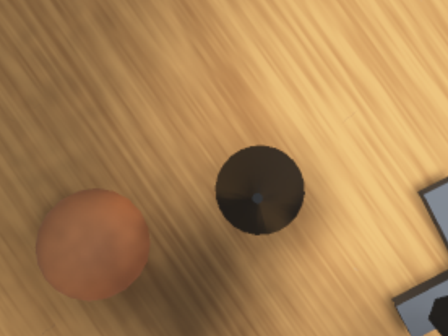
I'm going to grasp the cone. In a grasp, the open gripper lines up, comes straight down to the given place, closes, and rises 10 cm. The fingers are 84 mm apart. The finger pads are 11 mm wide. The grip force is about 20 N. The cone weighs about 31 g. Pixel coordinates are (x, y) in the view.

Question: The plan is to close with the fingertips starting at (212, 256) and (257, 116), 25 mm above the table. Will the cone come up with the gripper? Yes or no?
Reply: No
